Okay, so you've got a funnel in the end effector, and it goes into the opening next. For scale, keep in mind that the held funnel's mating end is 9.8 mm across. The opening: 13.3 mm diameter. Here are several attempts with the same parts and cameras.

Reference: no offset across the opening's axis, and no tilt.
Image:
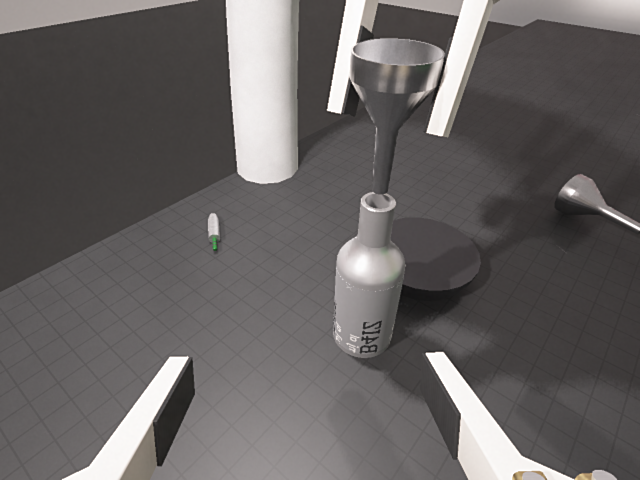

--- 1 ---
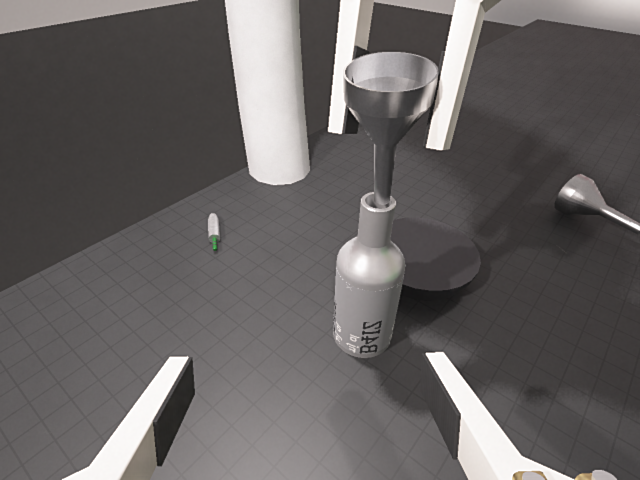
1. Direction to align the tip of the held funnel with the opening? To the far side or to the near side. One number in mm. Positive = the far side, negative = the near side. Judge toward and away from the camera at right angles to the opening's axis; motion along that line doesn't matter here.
1.1
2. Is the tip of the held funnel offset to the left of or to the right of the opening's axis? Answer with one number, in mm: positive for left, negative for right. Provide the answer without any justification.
-1.6
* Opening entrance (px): [378, 201]
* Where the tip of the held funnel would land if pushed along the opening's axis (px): [381, 202]
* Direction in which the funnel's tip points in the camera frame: [0.06, 0.70, 0.71]

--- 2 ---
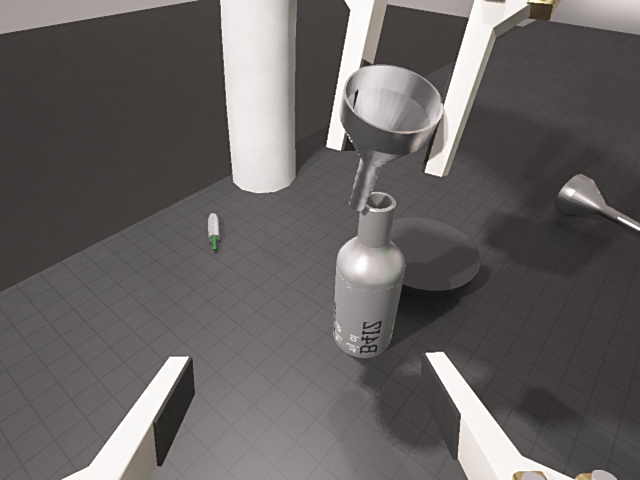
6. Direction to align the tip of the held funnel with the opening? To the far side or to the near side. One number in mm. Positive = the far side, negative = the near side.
6.7
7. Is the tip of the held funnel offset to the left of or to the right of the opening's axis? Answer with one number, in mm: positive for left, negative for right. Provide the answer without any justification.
10.1
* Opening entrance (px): [378, 201]
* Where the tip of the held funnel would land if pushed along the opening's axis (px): [356, 206]
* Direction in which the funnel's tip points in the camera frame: [-0.13, 0.52, 0.84]

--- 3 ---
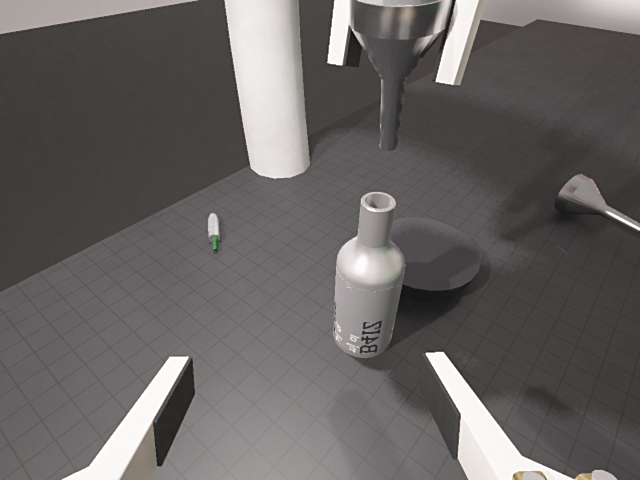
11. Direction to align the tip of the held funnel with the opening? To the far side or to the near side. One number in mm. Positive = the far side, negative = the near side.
-3.7
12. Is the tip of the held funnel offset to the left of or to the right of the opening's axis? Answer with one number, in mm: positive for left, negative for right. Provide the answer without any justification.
-1.4
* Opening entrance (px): [378, 201]
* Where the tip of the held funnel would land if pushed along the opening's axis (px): [381, 197]
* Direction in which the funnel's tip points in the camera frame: [0.05, 0.69, 0.72]
